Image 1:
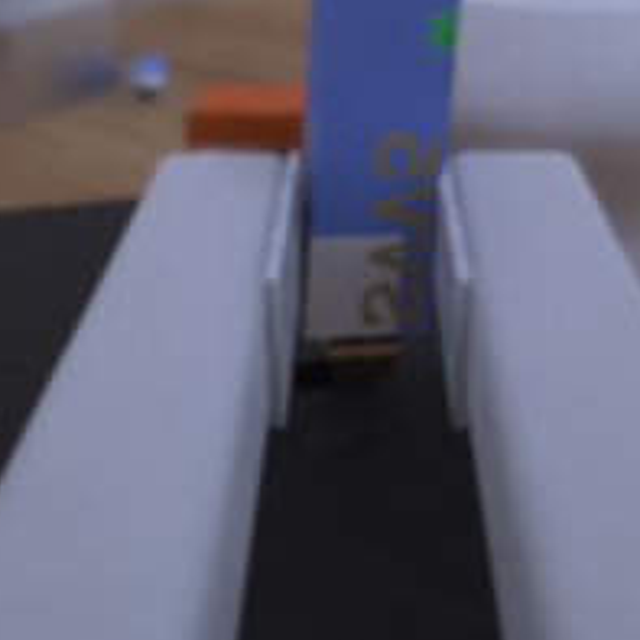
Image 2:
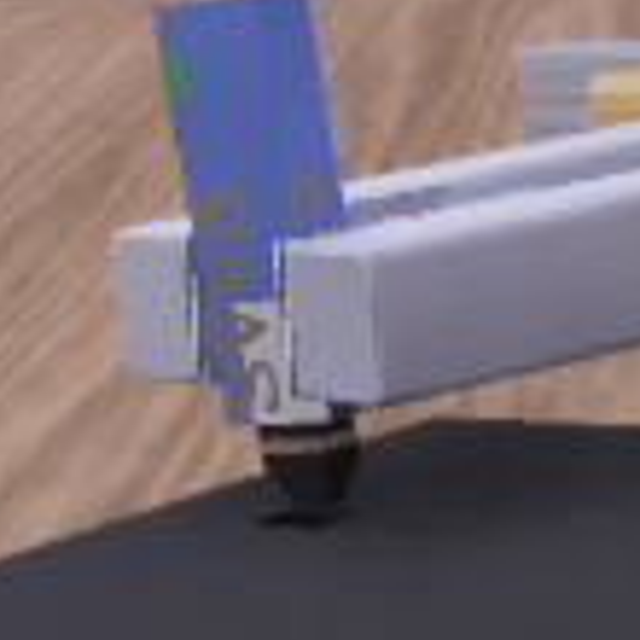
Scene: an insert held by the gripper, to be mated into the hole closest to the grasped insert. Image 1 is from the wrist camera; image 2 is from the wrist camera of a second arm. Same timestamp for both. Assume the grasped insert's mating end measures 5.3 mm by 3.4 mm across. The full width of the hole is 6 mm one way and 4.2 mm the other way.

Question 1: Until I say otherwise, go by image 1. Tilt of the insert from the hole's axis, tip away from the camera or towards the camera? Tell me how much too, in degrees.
1° towards
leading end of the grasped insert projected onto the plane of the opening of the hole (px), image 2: (320, 508)
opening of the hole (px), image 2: (304, 519)
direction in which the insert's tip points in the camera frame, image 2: [0.18, 0.98, 0.08]
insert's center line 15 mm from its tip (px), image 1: (368, 204)
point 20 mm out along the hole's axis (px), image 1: (327, 130)
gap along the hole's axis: 0.2 mm
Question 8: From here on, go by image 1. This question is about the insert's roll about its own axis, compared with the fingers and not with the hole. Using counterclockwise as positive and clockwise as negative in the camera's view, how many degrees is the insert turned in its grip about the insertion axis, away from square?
+13°
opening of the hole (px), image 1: (331, 372)
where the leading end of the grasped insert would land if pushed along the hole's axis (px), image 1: (354, 389)
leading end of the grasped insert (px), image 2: (319, 504)
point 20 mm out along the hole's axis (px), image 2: (264, 207)
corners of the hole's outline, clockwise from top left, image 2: (247, 524), (292, 509), (362, 514), (317, 529)
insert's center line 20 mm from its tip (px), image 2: (263, 196)
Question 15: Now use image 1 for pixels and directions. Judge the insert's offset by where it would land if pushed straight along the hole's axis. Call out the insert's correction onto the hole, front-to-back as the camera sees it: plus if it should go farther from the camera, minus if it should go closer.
+2.5 mm
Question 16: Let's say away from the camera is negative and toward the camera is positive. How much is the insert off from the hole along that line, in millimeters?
+2.5 mm
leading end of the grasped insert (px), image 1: (354, 386)
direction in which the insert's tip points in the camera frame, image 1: [-0.06, 0.95, 0.30]
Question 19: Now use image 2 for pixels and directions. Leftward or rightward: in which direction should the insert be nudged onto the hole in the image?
Leftward
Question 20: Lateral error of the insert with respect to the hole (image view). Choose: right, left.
Right
